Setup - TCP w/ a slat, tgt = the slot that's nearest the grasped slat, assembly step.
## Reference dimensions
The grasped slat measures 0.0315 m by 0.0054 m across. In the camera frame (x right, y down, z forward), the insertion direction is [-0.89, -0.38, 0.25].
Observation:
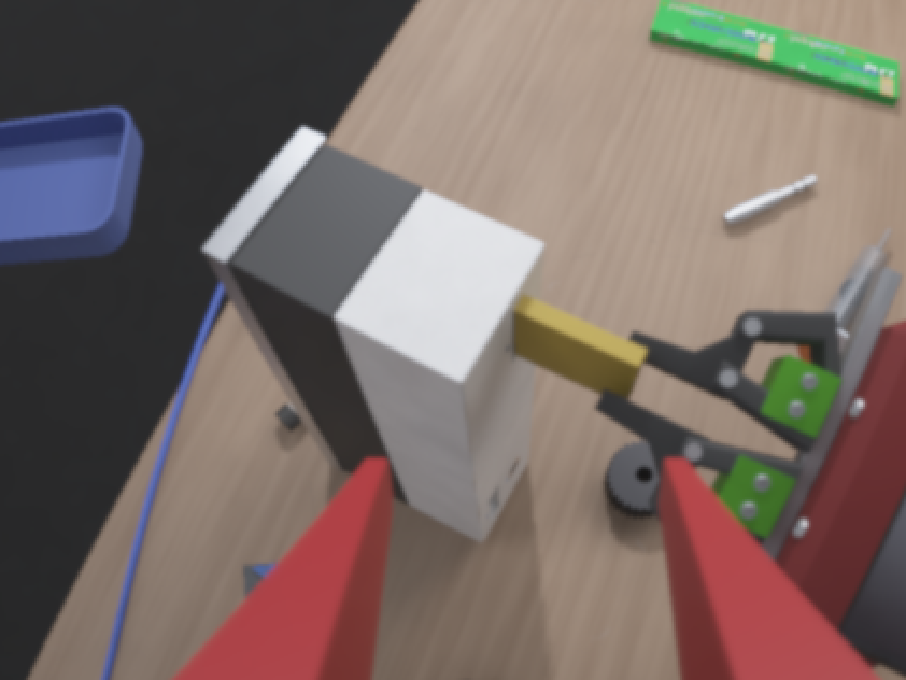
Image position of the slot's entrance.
[517, 329]
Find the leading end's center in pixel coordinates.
[518, 325]
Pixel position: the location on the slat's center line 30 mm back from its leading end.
[615, 370]
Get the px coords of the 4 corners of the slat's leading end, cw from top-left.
[522, 293], [522, 340], [514, 355], [513, 309]
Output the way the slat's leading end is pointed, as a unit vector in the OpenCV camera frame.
[-0.89, -0.38, 0.25]
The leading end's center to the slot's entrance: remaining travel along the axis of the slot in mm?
0 mm
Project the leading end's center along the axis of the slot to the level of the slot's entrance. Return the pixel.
[517, 325]
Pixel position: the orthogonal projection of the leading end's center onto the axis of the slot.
[518, 330]
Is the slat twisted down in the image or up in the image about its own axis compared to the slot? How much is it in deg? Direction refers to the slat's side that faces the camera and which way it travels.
down, 3°
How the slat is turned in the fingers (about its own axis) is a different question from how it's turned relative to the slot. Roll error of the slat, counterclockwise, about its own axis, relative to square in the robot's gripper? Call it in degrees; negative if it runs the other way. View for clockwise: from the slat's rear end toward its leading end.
-20
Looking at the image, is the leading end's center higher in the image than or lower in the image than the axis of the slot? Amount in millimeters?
higher, 1 mm
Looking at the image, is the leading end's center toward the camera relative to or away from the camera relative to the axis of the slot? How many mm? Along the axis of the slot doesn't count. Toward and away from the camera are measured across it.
Can't tell exactly from this view: somewhere between 11 mm toward and 2 mm away. I'd look again from closer, or from another side.
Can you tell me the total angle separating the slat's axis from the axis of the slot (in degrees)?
0°
